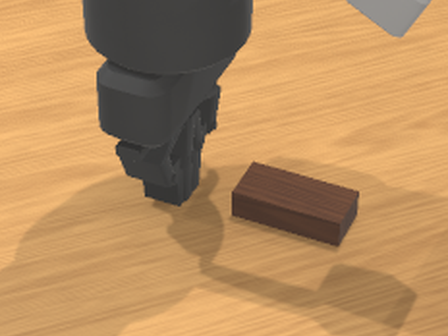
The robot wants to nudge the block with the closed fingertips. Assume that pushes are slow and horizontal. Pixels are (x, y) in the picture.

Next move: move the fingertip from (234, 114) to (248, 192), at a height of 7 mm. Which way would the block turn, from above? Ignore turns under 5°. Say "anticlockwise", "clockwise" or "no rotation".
anticlockwise
